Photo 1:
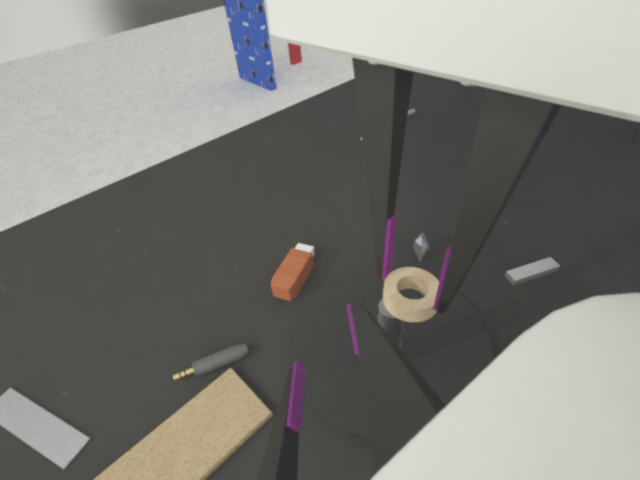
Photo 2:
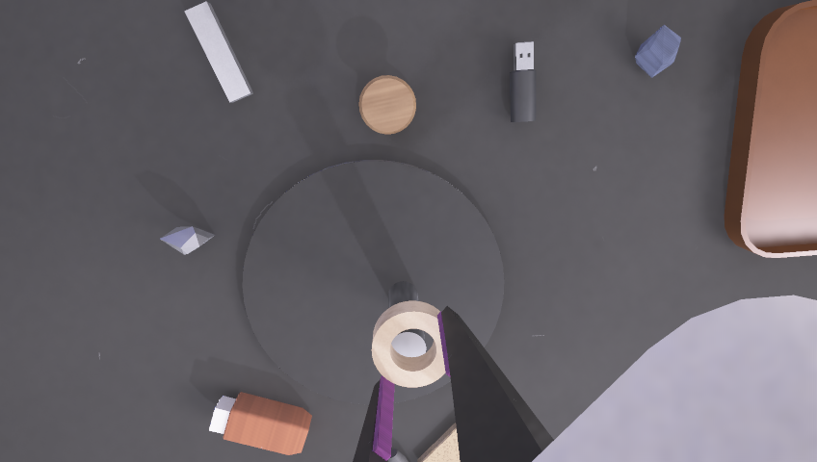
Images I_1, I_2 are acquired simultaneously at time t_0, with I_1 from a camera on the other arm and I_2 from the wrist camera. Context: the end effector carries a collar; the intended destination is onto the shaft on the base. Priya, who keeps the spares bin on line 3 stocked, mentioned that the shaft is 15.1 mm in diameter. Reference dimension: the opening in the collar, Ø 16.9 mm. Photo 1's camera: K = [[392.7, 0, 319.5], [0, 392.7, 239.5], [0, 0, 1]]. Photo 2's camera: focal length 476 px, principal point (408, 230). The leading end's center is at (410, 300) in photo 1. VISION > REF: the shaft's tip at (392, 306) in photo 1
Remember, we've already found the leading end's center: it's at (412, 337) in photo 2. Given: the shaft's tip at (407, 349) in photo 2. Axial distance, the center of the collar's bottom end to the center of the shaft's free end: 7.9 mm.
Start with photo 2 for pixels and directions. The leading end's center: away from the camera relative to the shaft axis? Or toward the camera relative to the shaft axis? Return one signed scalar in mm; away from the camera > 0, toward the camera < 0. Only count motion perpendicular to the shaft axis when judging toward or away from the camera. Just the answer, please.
-9.3

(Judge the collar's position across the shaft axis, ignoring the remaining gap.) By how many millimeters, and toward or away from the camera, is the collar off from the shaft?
9.3 mm toward the camera.

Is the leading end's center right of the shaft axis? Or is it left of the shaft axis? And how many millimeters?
right, 2.3 mm

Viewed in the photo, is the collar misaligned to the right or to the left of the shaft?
Right
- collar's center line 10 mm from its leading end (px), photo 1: (412, 287)
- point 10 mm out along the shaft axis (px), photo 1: (392, 295)
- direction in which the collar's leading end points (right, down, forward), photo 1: [0.05, 0.75, 0.66]
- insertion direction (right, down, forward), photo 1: [0.08, 0.74, 0.67]
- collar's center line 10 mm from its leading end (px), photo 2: (413, 349)
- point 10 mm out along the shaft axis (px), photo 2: (408, 362)
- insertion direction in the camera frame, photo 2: [-0.04, -0.26, 0.96]
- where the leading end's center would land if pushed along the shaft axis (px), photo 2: (411, 327)
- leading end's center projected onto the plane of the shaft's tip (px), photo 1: (409, 309)

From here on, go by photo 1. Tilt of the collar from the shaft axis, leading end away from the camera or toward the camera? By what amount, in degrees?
toward, 1°
